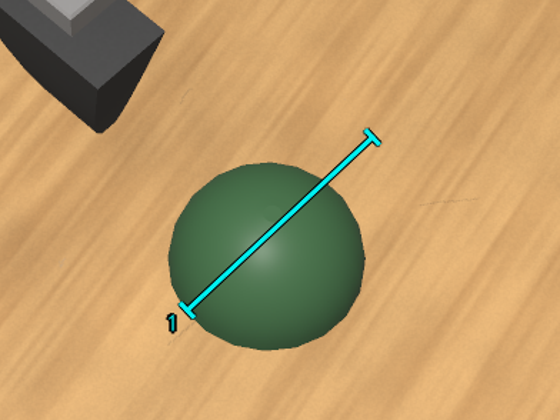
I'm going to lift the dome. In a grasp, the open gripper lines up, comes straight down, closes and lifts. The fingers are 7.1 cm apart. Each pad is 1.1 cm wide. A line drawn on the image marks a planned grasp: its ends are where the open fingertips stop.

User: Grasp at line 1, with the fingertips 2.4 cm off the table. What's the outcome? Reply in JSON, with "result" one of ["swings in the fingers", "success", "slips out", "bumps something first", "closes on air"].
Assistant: {"result": "slips out"}
